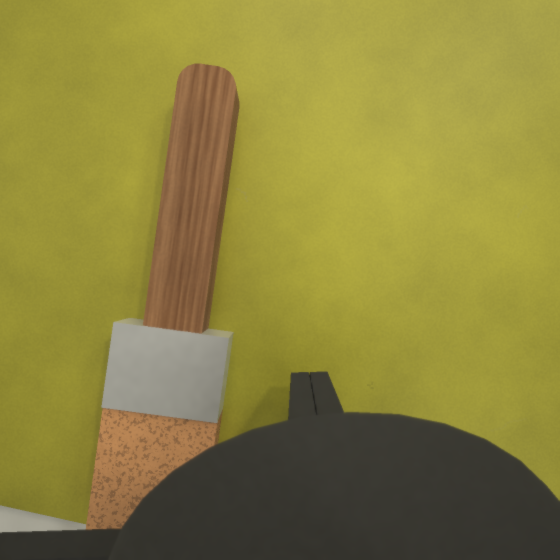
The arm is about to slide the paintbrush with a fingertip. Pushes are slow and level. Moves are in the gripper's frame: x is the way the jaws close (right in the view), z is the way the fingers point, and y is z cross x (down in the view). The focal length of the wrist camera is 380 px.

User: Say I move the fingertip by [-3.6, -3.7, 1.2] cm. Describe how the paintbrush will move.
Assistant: It slides, and turns counterclockwise by about 15° (seen from above).
